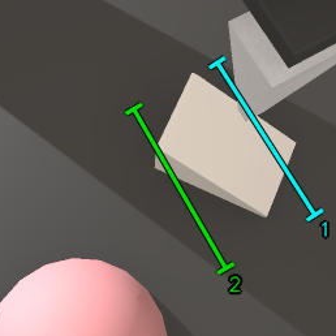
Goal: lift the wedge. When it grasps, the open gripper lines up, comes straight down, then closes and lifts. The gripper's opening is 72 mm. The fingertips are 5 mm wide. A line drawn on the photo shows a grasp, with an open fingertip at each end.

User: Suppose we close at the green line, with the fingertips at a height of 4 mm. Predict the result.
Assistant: It slips out as the fingers close.
